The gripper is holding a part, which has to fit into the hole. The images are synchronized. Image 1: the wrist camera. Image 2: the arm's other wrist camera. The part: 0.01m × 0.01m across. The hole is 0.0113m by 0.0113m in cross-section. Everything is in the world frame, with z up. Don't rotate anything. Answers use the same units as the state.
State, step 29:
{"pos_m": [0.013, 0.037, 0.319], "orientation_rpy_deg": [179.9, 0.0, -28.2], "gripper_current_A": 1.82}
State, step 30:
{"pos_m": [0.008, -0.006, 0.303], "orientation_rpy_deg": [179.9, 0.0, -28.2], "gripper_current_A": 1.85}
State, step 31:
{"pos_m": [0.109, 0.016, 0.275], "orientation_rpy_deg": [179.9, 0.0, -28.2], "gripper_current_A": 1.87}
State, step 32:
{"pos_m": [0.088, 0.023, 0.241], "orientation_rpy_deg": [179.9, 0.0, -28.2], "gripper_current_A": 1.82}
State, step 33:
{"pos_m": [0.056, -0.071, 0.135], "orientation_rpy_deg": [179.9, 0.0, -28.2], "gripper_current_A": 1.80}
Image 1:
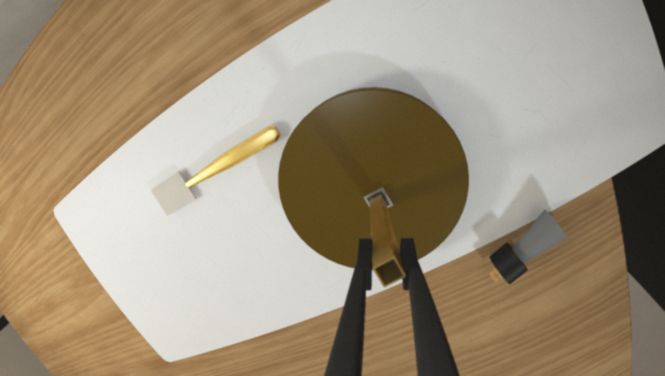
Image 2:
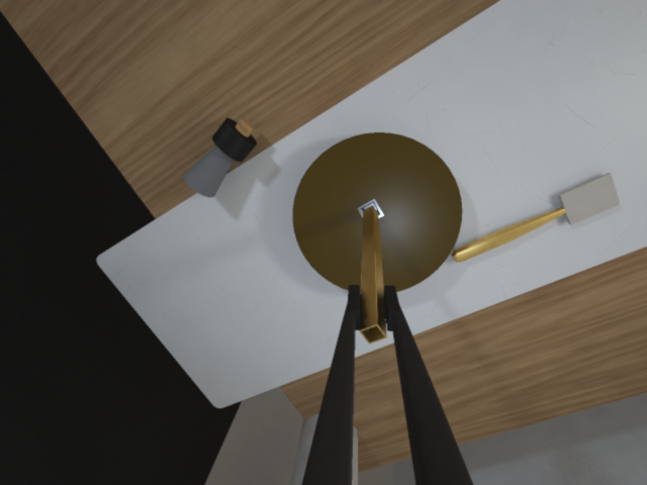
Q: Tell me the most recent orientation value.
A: [179.9, 0.0, -28.2]
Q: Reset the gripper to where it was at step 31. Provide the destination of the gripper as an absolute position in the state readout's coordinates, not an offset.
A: [0.109, 0.016, 0.275]
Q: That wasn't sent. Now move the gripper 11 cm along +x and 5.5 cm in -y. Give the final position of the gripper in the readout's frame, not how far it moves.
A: [0.166, -0.126, 0.135]
